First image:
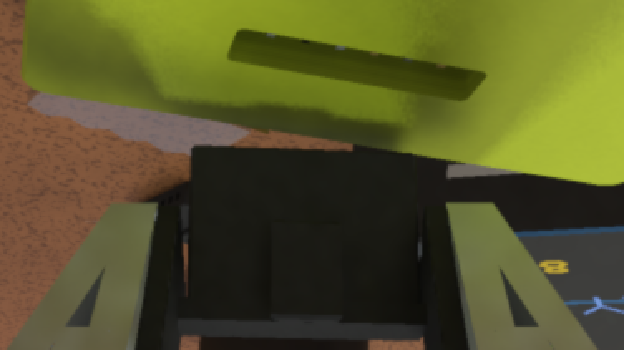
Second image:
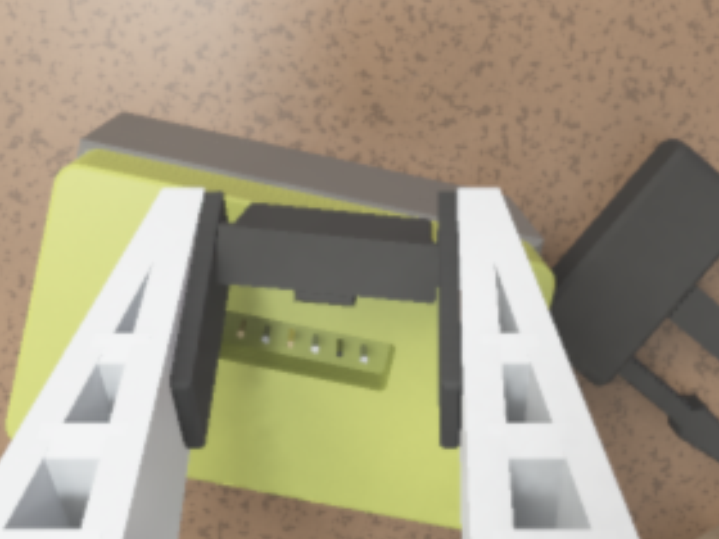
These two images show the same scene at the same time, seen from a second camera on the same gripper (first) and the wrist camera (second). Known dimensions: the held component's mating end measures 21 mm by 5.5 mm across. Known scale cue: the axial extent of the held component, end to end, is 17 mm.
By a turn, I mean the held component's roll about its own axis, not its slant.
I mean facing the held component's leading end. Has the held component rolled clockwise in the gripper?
No
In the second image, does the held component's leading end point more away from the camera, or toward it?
Away
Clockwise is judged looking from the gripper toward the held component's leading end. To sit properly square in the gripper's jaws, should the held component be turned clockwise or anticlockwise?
Anticlockwise
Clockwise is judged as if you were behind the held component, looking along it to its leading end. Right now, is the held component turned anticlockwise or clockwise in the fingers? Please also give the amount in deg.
6° clockwise
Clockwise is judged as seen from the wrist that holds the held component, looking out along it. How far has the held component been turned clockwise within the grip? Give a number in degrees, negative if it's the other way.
6
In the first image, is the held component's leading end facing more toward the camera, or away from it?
Away
